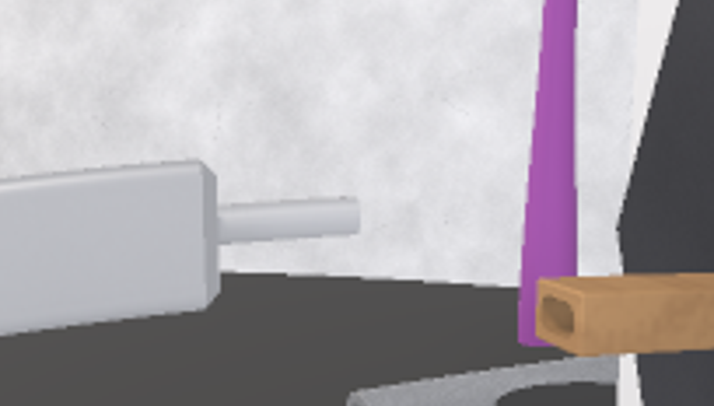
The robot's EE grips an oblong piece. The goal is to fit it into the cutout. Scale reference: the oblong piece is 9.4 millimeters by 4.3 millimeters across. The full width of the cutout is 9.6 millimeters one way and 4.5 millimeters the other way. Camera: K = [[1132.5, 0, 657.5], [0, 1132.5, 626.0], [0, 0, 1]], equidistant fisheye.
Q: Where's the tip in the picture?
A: (350, 215)

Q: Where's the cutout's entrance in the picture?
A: (556, 316)

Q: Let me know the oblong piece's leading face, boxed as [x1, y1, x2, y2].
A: [339, 196, 360, 234]

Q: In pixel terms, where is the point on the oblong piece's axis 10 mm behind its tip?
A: (266, 220)

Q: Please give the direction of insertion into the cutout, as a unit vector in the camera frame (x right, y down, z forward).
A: [0.86, -0.17, 0.48]

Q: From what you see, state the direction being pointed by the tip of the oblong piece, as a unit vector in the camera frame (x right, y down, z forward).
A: [0.86, -0.17, 0.48]

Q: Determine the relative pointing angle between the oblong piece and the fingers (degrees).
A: 0°

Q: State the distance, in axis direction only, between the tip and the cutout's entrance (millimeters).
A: 23.6 mm

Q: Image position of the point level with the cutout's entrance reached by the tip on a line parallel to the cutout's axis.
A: (534, 208)

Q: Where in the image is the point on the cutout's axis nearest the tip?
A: (368, 330)

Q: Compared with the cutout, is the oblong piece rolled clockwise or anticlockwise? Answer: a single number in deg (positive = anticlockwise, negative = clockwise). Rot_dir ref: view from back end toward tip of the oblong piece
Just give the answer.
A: +2

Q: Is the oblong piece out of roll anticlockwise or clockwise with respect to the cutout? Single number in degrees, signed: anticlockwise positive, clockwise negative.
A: +2

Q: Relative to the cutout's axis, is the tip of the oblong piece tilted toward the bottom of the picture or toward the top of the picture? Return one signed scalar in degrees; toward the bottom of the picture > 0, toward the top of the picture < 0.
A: 0

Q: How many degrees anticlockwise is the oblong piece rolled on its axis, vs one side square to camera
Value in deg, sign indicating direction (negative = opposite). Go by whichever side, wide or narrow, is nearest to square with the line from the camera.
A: -3

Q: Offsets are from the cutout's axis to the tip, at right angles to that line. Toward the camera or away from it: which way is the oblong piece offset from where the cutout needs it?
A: Away

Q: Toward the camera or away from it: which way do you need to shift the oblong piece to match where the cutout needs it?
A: Toward

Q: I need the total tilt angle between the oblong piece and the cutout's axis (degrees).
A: 0°
